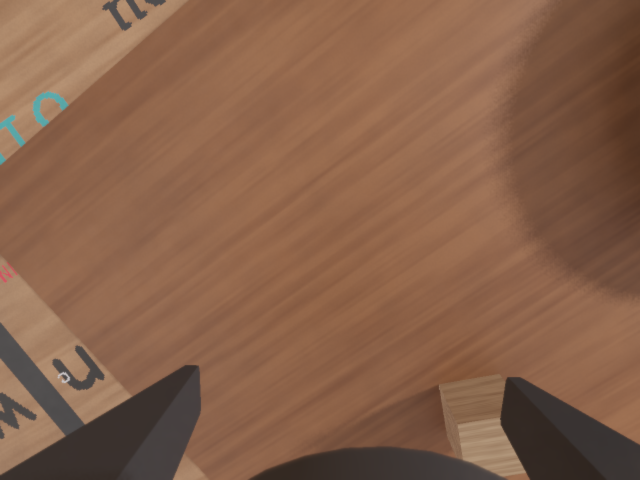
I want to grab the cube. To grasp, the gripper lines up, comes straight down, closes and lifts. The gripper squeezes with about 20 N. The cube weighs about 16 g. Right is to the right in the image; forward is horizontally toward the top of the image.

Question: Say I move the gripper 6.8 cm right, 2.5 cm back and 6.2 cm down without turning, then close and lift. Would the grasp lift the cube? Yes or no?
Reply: No

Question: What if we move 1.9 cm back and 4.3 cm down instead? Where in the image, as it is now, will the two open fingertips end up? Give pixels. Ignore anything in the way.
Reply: (233, 370) and (455, 378)
